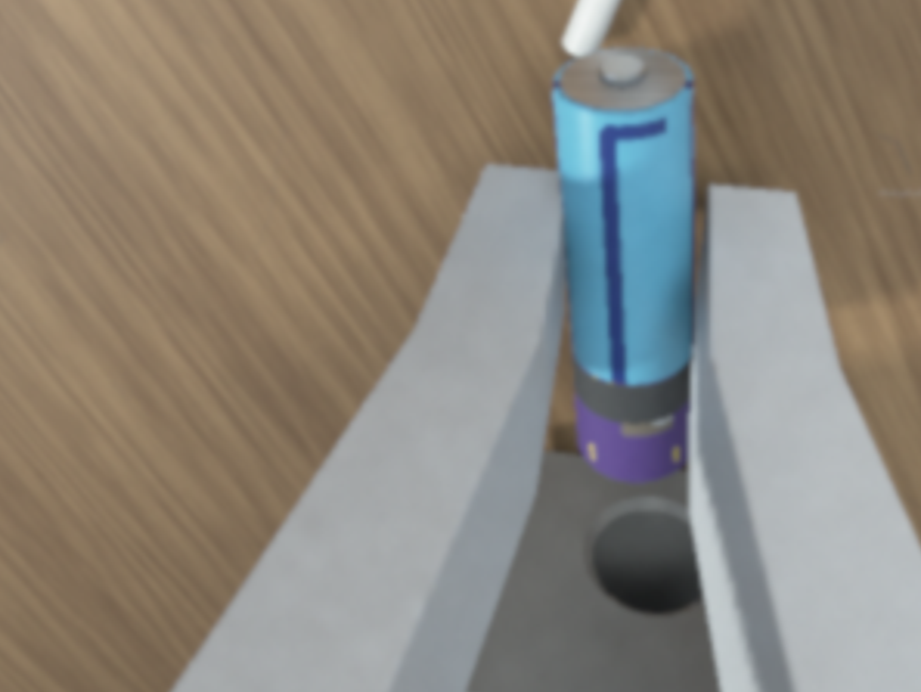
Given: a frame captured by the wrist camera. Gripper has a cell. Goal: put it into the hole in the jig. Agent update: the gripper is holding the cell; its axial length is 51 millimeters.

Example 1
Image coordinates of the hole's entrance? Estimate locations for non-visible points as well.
[653, 553]
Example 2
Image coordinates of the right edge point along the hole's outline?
[713, 562]
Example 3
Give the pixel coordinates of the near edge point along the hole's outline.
[648, 607]
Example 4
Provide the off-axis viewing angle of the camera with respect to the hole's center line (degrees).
39°
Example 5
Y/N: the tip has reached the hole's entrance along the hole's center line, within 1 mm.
no
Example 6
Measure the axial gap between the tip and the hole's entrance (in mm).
20.1 mm
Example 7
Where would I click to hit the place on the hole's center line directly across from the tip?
[665, 441]
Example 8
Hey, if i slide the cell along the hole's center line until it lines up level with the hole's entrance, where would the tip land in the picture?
[626, 550]
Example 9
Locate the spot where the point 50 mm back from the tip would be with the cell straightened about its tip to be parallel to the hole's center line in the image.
[670, 79]
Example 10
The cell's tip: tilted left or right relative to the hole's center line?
right
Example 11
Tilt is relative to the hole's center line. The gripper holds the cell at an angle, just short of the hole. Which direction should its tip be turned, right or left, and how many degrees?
Left, 6 degrees
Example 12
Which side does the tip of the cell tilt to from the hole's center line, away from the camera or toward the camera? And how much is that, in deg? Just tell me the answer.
0°
